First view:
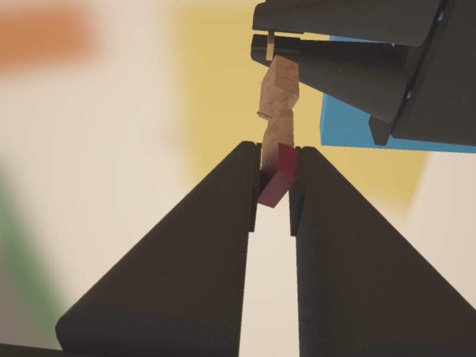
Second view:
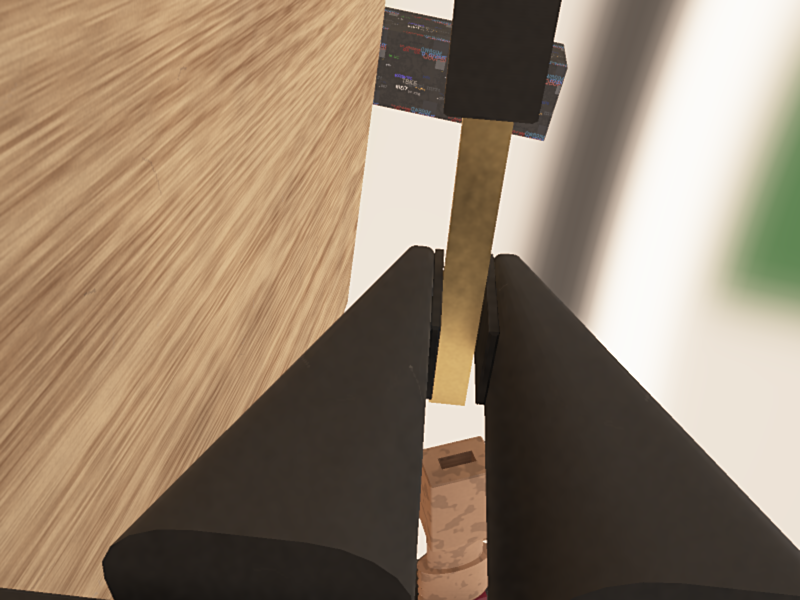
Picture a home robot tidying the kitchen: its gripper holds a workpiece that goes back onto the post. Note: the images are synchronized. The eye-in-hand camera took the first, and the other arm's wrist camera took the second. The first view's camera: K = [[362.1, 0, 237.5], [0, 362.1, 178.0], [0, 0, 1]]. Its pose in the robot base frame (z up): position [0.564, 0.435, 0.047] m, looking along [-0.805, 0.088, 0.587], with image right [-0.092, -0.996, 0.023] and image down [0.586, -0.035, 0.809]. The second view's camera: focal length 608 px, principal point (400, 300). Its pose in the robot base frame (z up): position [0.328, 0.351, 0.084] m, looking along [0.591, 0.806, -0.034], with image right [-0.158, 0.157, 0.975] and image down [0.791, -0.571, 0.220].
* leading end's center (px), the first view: (279, 73)
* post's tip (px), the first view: (270, 52)
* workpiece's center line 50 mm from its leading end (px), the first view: (276, 163)
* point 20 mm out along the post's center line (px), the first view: (268, 73)
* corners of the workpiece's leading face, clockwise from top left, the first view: (276, 53), (298, 63), (282, 92), (260, 83)
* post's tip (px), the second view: (446, 399)
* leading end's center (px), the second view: (457, 459)
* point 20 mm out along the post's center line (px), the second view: (436, 466)
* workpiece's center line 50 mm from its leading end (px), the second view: (453, 593)
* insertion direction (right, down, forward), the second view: [0.06, -0.81, -0.58]
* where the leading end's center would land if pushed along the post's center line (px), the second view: (464, 417)
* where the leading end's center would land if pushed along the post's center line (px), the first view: (279, 60)

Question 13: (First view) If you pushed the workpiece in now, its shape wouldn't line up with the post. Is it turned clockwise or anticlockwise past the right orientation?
It's turned clockwise past it.

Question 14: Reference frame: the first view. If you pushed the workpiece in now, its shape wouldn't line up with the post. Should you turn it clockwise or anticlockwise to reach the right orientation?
Turn it anticlockwise.

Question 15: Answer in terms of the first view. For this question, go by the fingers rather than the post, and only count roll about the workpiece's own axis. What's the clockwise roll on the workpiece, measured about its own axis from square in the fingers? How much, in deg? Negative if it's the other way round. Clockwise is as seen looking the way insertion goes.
19.5

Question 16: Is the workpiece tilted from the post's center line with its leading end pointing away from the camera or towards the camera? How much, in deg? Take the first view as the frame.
towards, 5.6°

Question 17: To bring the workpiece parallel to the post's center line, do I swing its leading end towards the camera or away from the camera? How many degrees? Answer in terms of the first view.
away, 5.6°

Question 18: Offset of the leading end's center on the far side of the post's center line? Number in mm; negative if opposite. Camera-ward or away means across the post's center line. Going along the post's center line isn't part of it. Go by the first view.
3.8

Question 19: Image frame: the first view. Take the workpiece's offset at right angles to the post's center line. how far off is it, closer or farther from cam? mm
farther, 3.8 mm

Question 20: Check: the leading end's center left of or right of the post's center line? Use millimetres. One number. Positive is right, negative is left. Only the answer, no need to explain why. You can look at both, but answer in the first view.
4.0

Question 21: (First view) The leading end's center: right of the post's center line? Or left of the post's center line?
right

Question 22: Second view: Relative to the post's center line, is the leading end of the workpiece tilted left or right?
left

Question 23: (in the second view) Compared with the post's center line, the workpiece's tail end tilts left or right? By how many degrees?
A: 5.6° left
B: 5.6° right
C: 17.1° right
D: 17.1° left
B

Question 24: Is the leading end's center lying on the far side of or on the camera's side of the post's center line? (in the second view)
camera's side

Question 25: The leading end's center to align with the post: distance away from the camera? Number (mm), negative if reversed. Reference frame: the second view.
3.9
